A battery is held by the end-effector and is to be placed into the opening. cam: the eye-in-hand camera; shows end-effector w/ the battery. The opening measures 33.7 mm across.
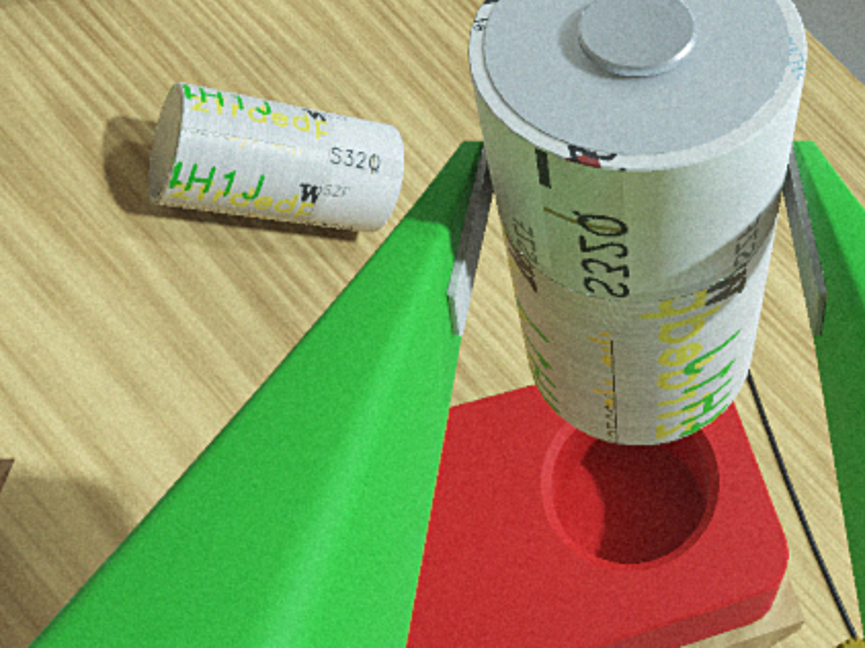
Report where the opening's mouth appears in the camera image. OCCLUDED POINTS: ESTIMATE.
(630, 478)

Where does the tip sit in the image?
(639, 337)

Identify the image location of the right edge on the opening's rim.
(709, 476)

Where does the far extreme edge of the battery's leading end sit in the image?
(637, 243)

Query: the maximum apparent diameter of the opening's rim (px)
160 px

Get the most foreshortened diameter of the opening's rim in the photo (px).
156 px

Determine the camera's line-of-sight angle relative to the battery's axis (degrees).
28°

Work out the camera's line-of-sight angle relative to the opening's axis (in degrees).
21°

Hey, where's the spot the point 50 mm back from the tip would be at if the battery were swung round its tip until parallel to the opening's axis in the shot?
(637, 110)

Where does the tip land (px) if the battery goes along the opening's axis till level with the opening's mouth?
(640, 512)

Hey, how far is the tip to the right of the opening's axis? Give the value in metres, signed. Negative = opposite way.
0.0020

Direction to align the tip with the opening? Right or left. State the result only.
Left

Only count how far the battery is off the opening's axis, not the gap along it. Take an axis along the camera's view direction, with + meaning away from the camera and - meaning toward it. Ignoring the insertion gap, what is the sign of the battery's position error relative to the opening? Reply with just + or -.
-

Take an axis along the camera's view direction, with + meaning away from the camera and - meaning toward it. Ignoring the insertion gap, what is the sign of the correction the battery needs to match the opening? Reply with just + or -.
+
